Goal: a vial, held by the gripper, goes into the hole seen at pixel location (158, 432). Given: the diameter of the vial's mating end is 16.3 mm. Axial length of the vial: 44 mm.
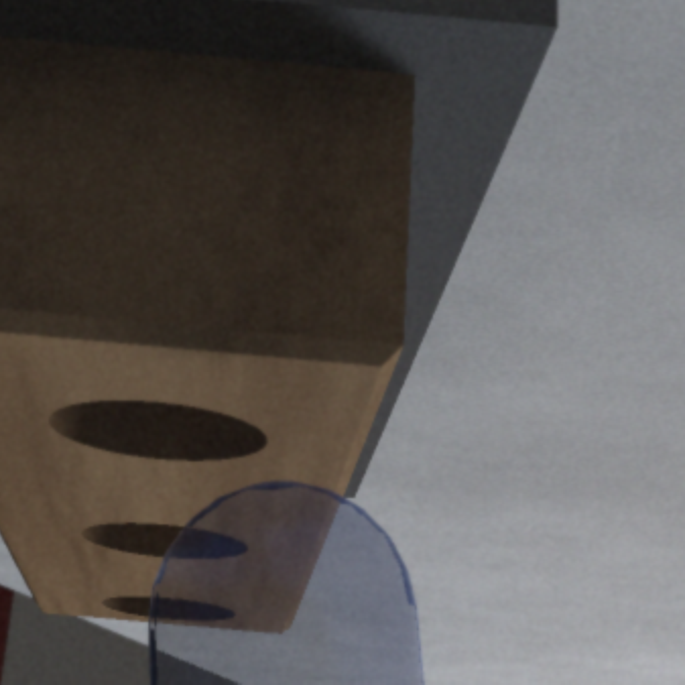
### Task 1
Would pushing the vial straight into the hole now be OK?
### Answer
Not yet. Swing the vial's tail end 8 degrees left and 3 degrees towards the camera, pivoting on its tip. Move the vial 8.3 mm left and 20.9 mm away from the camera. Then push it straight in.

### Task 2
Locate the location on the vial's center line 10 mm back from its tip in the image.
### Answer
(285, 653)

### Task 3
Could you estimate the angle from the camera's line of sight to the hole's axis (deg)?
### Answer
75 degrees

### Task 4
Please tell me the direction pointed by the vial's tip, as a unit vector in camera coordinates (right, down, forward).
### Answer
[-0.06, -0.92, 0.38]

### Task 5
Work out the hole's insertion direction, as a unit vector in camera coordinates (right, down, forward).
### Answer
[0.08, -0.90, 0.43]

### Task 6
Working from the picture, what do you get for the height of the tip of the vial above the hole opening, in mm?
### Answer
8.2 mm

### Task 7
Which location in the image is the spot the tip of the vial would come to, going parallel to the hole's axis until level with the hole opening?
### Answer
(283, 359)

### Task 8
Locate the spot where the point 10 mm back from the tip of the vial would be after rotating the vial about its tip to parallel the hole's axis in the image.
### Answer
(261, 651)

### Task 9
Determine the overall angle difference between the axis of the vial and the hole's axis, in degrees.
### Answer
9 degrees
